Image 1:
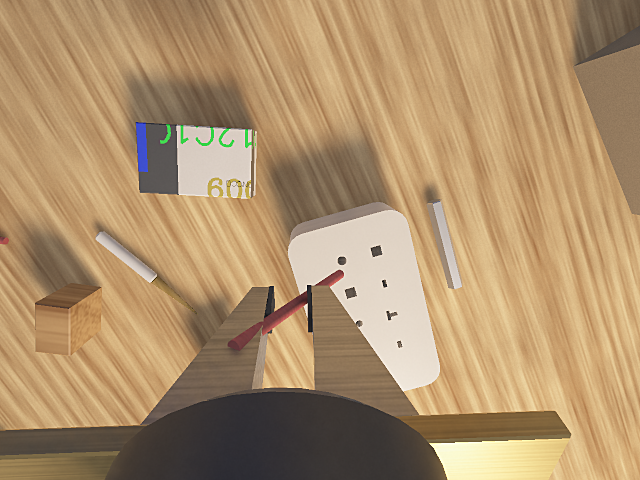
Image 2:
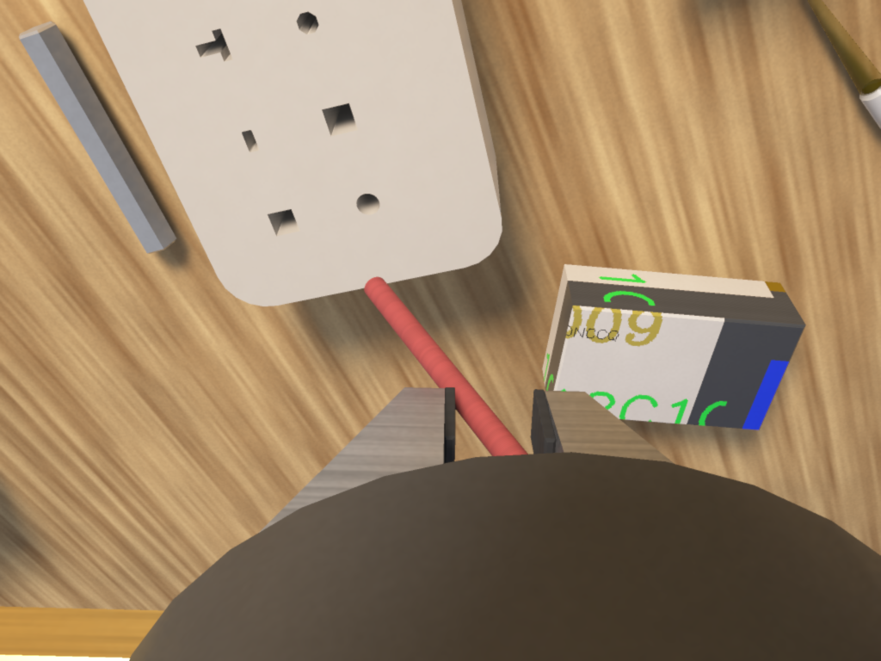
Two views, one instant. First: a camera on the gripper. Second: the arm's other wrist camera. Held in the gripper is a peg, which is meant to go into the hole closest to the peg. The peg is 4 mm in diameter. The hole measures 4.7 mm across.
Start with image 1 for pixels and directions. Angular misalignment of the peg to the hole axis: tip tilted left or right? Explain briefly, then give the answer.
Tip at [339, 274]
50 mm back along its center line: [275, 318]
If it were straight, that would be at [355, 329]
The difference has a component of 74.6 px left
At about 3.29 px/mm, that's 74.6 / 3.29 = 22.7 mm
Its tail end leans asin(22.7 / 50) = 27° that way, so its tip points right
So: Right
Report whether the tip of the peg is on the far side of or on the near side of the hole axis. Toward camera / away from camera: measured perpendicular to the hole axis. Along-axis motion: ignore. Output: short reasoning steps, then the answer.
Image 1: tip at [339, 274], hole at [341, 260]
Image 2: tip at [374, 286], hole at [368, 204]
Let g be the gap along the axis, d the offset away from image 1's camera, and s the offset to the right in image 1
s ≈ -2.8 mm
In image 1 it looks 5.1 mm out along the axis: 0.3 g + 0.95 d + 0.02 s = 5.1
In image 2 it looks 13.8 mm out along the axis: 0.46 g - 0.77 d + 0.43 s = 13.8
Solving: g = 27.3 mm, d = -3.2 mm
So: Near side
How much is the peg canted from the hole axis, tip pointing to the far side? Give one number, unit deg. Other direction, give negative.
10
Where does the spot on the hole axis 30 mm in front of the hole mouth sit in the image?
[349, 281]
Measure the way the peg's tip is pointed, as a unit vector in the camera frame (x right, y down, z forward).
[0.45, -0.19, 0.87]
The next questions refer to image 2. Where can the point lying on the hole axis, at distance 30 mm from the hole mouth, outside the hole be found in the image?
[351, 284]
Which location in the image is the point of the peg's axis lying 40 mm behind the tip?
[490, 431]
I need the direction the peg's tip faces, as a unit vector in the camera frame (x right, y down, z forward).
[-0.46, -0.54, 0.70]
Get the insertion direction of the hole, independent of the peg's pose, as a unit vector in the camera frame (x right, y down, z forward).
[0.02, -0.59, 0.81]
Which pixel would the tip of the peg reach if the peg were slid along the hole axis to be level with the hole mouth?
[386, 214]
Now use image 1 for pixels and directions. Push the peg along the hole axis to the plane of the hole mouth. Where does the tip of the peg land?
[334, 256]
